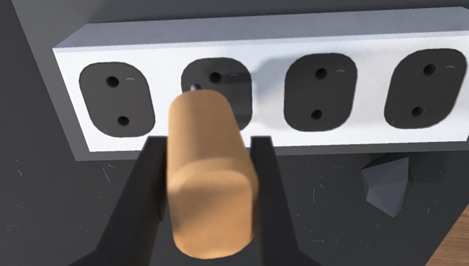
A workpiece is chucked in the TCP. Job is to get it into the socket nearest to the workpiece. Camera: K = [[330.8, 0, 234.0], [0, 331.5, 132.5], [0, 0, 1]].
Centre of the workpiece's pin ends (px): [197, 110]
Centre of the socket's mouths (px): [217, 98]
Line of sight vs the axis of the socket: 28°
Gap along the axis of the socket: 7.2 mm
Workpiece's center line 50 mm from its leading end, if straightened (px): [177, 198]
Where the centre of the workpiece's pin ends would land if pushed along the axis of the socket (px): [199, 101]
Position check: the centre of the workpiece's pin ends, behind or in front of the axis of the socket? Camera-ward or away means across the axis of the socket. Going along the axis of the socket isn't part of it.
Behind
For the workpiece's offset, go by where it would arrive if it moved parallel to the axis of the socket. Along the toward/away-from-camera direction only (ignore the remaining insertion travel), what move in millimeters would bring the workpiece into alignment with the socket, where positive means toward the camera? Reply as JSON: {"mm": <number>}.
{"mm": 2.9}
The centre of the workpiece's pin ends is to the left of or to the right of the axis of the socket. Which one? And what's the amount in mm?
Left, 7.4 mm
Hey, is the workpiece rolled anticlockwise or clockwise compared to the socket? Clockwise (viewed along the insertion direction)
Clockwise
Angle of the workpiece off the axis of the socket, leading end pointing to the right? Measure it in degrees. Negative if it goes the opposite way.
-10
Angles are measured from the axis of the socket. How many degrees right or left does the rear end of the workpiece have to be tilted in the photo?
10° left.
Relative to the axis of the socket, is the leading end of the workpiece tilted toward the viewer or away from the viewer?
Away
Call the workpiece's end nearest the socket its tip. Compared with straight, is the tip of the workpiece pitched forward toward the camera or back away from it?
The tip is pitched back away from the camera.
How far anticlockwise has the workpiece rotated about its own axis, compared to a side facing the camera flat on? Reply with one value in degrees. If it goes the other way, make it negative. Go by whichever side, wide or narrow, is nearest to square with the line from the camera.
-5
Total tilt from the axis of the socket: 12°
